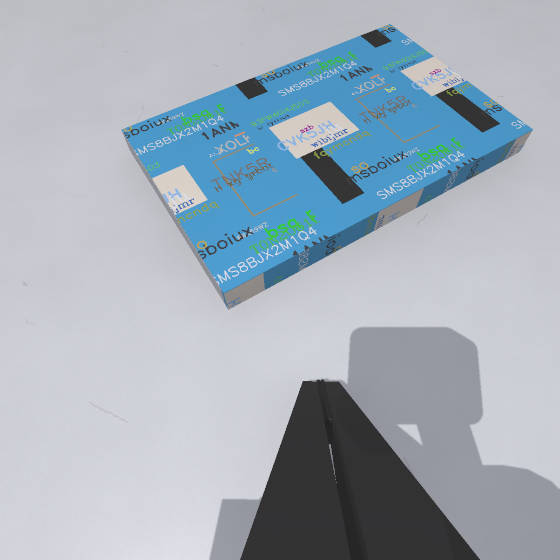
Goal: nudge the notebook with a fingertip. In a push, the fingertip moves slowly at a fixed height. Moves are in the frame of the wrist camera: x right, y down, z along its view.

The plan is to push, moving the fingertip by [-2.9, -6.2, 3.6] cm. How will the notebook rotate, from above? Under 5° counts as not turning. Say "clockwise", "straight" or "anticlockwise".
clockwise
